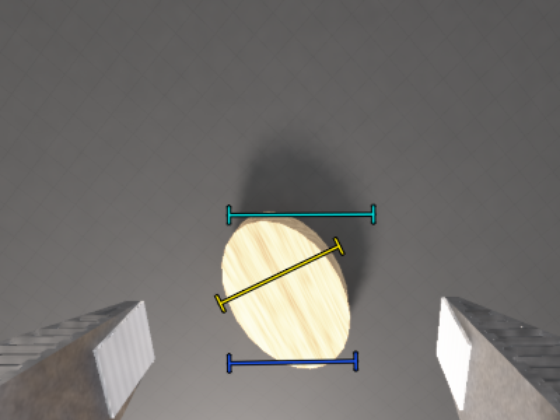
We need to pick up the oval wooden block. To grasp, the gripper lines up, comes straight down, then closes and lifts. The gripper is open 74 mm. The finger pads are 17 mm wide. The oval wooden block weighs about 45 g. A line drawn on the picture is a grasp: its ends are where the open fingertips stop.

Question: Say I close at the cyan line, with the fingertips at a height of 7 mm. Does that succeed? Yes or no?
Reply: No
